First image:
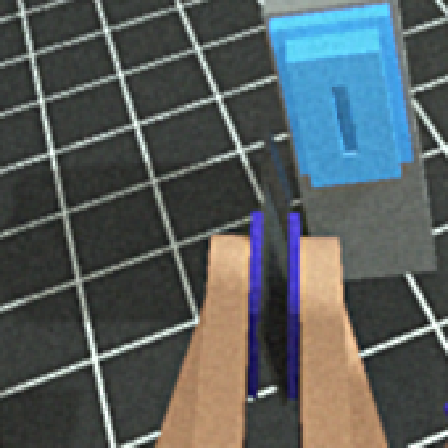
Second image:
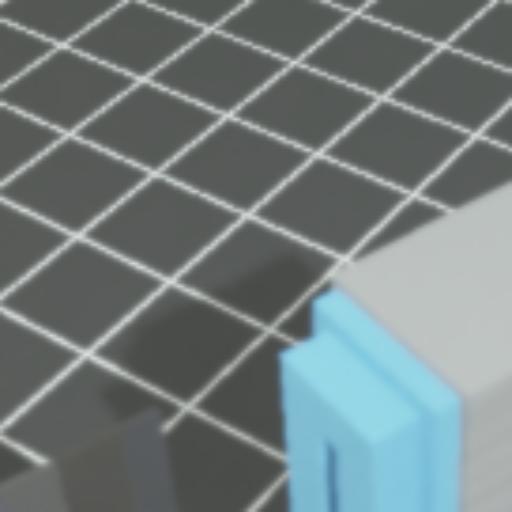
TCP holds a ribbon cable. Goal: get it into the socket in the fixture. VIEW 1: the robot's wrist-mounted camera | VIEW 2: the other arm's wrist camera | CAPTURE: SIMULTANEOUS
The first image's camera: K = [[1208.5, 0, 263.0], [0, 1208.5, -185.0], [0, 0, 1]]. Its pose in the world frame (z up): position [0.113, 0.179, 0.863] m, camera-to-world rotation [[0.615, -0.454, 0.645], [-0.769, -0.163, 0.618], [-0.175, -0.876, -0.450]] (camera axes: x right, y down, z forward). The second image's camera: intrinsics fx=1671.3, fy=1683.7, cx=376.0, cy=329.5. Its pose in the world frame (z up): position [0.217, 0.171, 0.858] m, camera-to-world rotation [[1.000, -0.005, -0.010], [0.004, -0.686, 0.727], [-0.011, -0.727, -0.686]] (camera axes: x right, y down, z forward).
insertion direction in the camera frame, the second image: [0.80, -0.42, 0.44]
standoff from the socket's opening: 11.1 mm
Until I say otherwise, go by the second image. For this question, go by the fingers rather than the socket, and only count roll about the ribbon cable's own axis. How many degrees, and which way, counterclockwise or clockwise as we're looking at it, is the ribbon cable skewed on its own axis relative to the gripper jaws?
15.1 degrees counterclockwise
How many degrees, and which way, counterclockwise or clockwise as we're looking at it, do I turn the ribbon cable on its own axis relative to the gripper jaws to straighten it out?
15.1 degrees clockwise
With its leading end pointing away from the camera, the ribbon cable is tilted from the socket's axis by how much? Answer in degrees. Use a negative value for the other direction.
+0.8
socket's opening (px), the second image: (330, 491)
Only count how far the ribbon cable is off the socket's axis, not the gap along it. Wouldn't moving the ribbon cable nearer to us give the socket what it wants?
Yes
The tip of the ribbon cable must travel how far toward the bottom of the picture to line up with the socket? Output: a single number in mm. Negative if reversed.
+9.6
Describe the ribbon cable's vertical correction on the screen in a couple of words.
Move it down
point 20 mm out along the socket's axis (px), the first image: (351, 228)
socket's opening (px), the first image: (345, 121)
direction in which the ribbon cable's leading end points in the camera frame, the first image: [0.03, -0.44, 0.90]
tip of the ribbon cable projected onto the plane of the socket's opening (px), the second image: (270, 402)
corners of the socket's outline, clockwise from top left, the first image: (332, 88), (345, 87), (357, 152), (344, 154)
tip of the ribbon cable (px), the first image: (277, 163)
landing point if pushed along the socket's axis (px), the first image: (278, 107)
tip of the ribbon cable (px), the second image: (166, 458)
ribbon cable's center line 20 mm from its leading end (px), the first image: (274, 280)
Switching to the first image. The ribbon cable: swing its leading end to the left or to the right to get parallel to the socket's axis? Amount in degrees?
0.5° left
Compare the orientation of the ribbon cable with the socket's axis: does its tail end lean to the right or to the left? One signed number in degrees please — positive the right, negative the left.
-0.5
